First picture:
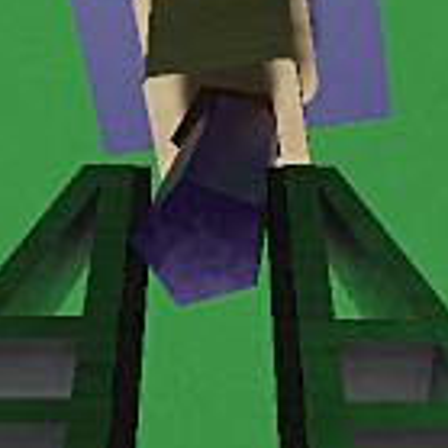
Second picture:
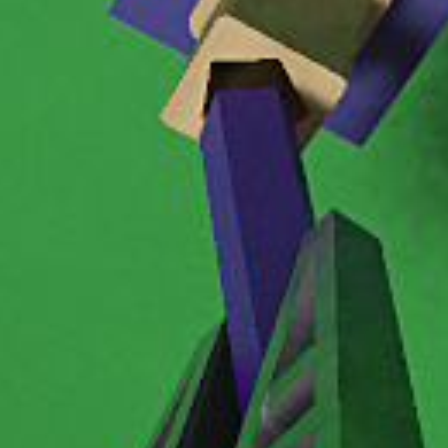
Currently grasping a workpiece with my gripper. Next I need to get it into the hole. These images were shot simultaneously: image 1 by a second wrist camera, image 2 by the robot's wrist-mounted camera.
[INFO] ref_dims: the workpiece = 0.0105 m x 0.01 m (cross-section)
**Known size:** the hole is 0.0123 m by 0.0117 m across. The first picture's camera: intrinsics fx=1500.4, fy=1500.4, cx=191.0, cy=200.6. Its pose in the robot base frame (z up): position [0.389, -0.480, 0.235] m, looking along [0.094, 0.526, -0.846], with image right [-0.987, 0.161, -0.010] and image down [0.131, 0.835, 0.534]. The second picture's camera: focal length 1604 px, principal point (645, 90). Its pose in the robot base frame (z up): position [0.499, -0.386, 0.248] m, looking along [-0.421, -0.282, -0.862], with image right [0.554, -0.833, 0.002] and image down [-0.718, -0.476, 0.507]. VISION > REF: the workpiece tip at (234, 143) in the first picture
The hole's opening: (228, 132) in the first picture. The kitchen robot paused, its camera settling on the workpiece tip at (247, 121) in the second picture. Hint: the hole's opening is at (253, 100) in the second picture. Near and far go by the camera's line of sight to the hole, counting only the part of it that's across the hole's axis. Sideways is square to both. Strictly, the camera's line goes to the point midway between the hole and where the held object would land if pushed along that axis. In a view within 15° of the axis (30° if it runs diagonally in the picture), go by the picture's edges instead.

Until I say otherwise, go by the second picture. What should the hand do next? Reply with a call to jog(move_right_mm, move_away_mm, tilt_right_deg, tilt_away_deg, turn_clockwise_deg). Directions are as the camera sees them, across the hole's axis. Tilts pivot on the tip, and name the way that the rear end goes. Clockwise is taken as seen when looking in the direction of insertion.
jog(-0.3, -0.7, -20, -1, -9)
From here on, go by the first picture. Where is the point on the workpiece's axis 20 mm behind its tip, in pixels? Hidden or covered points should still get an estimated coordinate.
(221, 183)
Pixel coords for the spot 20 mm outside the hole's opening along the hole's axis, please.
(231, 234)
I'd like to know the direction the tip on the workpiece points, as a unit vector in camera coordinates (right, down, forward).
[0.09, -0.22, 0.97]
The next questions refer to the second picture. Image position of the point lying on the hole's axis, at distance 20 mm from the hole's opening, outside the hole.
(211, 202)
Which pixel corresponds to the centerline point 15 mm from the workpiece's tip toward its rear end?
(264, 213)
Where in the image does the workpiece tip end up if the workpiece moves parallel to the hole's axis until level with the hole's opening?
(253, 106)
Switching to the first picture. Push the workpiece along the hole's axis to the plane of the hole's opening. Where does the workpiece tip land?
(234, 128)
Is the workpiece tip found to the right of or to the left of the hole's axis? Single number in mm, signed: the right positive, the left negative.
0.6
